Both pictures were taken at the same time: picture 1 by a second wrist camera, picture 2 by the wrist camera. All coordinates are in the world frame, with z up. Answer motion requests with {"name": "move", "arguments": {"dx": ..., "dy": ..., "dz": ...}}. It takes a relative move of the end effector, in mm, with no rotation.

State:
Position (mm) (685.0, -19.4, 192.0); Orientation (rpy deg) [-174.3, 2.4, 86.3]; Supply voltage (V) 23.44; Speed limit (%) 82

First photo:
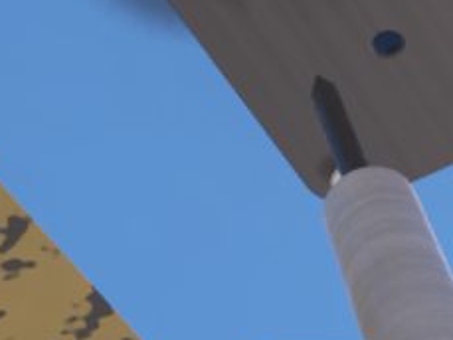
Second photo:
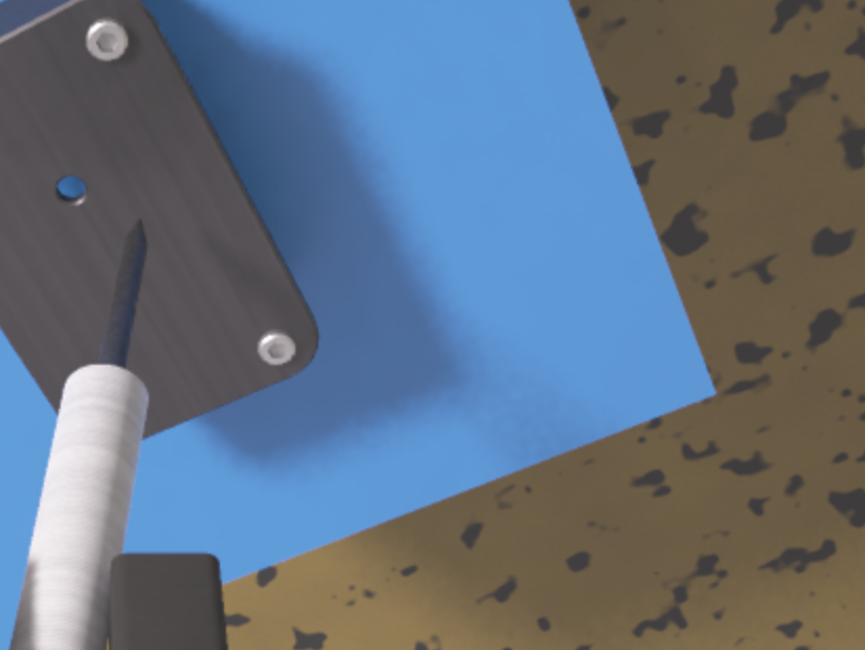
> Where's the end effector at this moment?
(685.0, -19.4, 192.0)
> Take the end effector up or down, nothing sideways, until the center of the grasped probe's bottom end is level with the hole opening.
{"name": "move", "arguments": {"dx": 0.0, "dy": 0.0, "dz": -6.1}}
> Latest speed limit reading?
82%
